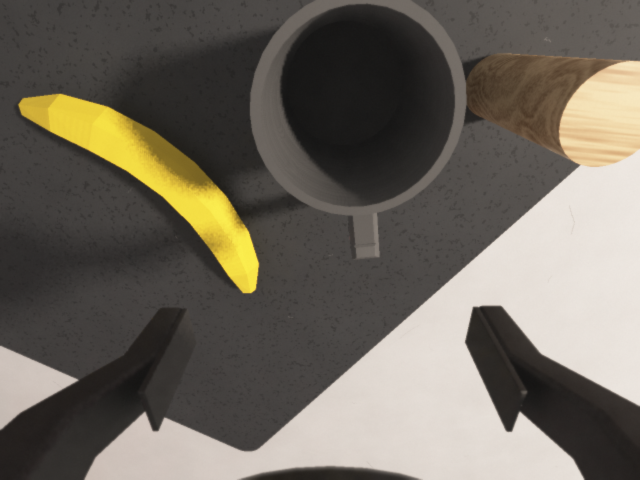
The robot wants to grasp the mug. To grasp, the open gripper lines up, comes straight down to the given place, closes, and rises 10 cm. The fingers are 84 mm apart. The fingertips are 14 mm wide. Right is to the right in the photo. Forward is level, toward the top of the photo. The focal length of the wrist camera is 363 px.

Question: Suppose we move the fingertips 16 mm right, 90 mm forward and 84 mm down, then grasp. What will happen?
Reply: A finger catches its edge, and pushes it aside.

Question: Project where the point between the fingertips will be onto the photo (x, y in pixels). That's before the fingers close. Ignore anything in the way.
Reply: (370, 0)

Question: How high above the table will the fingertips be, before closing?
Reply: 48 mm
